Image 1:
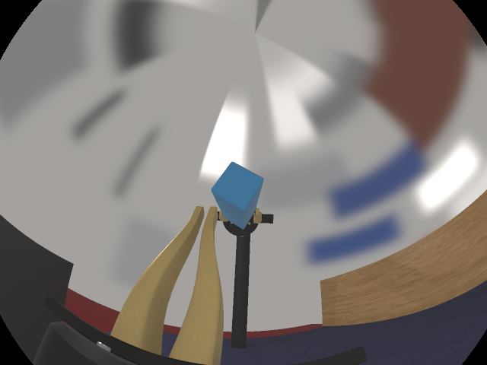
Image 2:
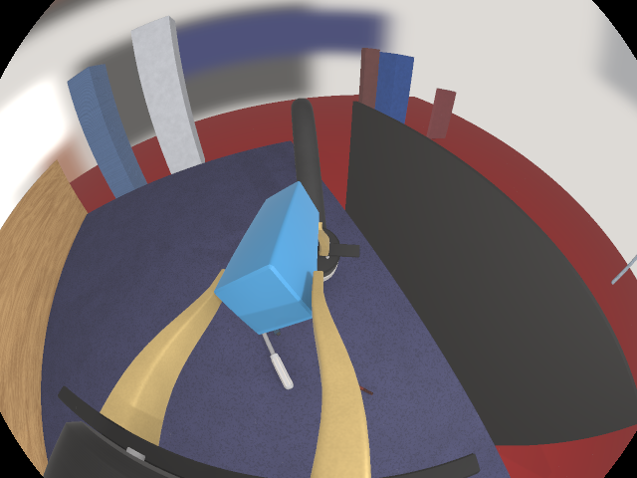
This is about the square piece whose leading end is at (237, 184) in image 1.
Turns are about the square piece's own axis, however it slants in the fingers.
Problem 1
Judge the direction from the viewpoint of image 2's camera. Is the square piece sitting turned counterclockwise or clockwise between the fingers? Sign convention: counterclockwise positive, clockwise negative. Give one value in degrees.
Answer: 28.5
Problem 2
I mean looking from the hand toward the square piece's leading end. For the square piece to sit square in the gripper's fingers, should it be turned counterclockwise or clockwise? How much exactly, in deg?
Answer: 28.5° clockwise
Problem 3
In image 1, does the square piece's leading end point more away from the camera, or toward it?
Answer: toward
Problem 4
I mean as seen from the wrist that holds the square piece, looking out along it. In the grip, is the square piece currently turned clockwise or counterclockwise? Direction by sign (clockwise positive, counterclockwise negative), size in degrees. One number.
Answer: -28.5
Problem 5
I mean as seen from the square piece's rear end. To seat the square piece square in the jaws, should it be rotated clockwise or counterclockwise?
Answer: clockwise
